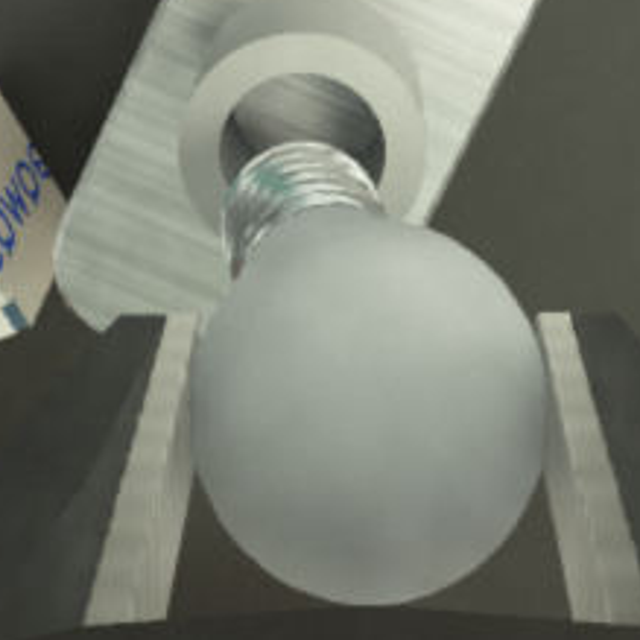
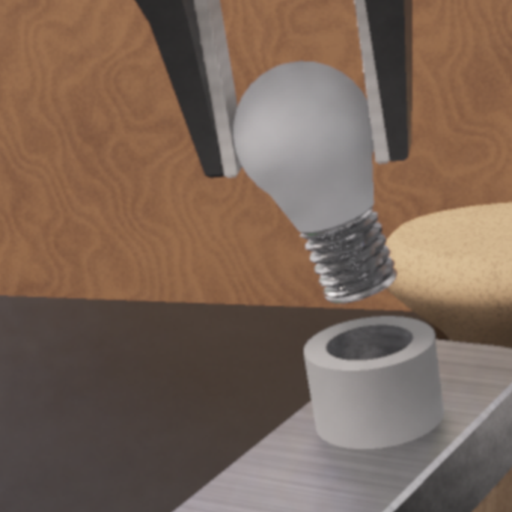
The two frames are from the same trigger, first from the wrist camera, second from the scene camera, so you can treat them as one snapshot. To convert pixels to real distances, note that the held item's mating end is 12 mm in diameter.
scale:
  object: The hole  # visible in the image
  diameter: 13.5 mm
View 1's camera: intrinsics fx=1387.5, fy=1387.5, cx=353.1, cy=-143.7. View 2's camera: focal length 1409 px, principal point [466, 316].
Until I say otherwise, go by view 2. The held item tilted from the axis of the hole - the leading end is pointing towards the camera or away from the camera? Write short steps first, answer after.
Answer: If it were straight, the held item would be seen about 69° from end-on
It's seen about 72° from end-on
Its back end leans 72 - 69 = 3° away from the camera, so its leading end points towards the camera
Answer: Towards
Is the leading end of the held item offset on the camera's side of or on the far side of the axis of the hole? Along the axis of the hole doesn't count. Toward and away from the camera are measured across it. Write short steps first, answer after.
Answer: View 2: leading end at [362, 287], hole at [369, 342]
View 1: leading end at [297, 212], hole at [302, 152]
Let g be the gap along the axis, d the offset away from view 2's camera, and s the offset to the right in view 2
s ≈ 0.2 mm
In view 2 it looks 8.4 mm out along the axis: 0.92 g + 0.39 d = 8.4
In view 1 it looks 4.4 mm out along the axis: 0.39 g + 0.89 d + 0.24 s = 4.4
Solving: g = 8.7 mm, d = 1.1 mm
Answer: Far side
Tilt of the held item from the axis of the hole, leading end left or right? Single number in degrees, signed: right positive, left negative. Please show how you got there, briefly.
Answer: Leading end at [362, 287]
30 mm back along its center line: [292, 100]
If it were straight, that would be at [335, 92]
The difference has a component of 43.4 px left
At about 7.0 px/mm, that's 43.4 / 7.0 = 6.2 mm
Its back end leans asin(6.2 / 30) = 12° that way, so its leading end points right
Answer: +12
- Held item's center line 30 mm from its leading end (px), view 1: [388, 454]
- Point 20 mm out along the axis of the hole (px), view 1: [288, 271]
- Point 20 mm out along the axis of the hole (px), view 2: [351, 218]
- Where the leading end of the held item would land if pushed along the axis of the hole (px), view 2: [370, 339]
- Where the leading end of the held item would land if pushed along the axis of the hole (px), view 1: [302, 165]
